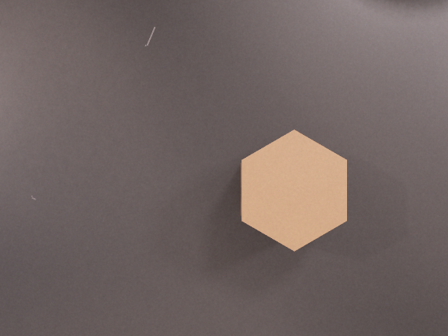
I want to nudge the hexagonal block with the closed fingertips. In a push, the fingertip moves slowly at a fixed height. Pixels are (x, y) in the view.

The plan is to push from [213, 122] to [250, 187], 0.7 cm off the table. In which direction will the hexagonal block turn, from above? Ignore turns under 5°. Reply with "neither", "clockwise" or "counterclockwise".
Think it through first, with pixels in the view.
In the view, it goes mostly down.
The center of mass is at [289, 189].
The push's line passes left of the center of mass.
Pushing down, left of the center of mass, turns it counterclockwise.
Answer: counterclockwise
